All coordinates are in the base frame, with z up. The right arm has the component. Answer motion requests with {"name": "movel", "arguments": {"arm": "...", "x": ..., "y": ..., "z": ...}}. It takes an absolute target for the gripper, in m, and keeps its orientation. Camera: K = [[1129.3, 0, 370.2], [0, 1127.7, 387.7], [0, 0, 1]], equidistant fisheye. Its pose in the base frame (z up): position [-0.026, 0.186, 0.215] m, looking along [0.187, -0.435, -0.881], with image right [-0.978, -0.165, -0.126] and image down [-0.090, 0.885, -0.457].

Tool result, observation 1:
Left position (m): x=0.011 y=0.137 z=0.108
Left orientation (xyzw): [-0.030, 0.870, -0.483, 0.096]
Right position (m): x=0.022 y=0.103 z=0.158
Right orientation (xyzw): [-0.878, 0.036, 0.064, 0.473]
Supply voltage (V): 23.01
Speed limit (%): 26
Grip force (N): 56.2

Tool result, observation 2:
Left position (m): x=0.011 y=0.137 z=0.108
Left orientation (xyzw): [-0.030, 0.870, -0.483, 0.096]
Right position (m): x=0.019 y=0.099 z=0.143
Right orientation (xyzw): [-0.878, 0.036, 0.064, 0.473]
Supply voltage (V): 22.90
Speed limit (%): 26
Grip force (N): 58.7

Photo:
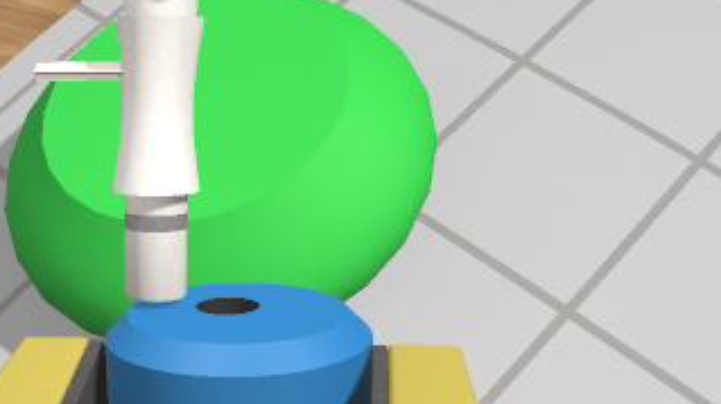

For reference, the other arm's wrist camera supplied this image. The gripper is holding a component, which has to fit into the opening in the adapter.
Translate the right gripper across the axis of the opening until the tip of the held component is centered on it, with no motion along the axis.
{"name": "movel", "arguments": {"arm": "right", "x": 0.011, "y": 0.098, "z": 0.142}}
